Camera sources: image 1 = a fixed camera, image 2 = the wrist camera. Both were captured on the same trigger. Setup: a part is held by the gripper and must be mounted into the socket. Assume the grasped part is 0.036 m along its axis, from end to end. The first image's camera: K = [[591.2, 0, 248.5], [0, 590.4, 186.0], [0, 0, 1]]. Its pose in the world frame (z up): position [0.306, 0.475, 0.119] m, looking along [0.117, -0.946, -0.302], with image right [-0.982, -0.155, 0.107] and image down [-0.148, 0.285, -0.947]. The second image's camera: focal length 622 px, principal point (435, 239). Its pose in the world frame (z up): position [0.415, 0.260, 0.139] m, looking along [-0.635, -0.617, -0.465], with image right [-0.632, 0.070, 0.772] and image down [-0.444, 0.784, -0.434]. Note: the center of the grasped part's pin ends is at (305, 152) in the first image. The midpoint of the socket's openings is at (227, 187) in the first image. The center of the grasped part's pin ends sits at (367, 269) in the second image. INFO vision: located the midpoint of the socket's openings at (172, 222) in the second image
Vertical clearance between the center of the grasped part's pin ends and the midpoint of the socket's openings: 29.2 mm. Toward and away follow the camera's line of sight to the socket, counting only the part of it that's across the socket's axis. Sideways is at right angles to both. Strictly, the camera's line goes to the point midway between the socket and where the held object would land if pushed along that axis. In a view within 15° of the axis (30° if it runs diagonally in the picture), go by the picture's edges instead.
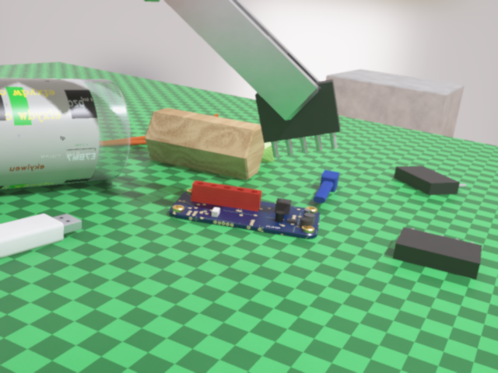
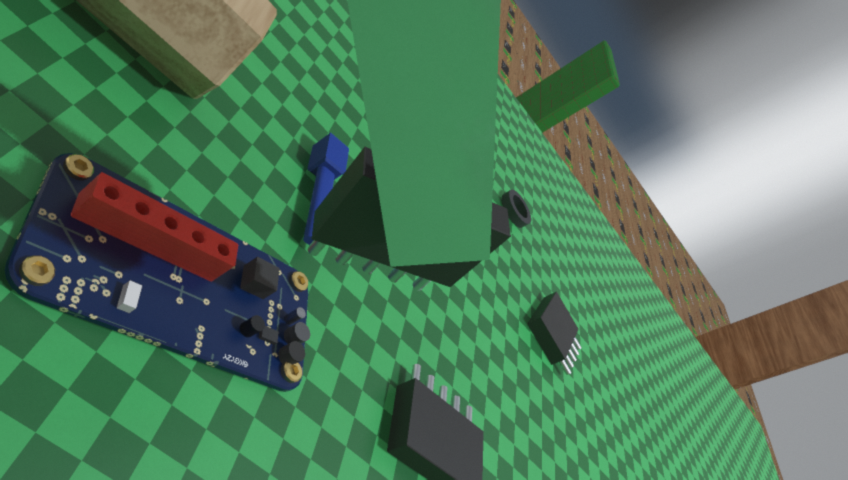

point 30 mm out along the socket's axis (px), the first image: (232, 137)
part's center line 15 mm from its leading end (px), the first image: (300, 125)
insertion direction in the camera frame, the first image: [-0.11, 0.95, 0.30]
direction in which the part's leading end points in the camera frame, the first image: [0.19, 0.94, 0.28]
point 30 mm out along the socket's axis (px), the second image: (245, 165)
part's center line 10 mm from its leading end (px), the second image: (385, 250)
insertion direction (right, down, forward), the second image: [-0.77, 0.43, 0.46]
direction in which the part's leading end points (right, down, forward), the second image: [-0.55, 0.53, 0.64]
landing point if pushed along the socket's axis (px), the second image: (295, 310)
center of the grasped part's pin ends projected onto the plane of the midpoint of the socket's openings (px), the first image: (297, 202)
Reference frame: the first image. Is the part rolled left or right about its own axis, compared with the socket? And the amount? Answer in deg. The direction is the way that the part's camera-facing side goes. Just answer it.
1° left
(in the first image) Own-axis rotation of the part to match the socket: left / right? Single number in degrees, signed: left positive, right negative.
-1
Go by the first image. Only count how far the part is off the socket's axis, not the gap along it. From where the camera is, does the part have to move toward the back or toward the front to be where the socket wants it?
back
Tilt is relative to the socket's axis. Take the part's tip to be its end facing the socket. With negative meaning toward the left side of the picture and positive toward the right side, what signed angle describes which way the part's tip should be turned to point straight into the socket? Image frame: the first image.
-17°
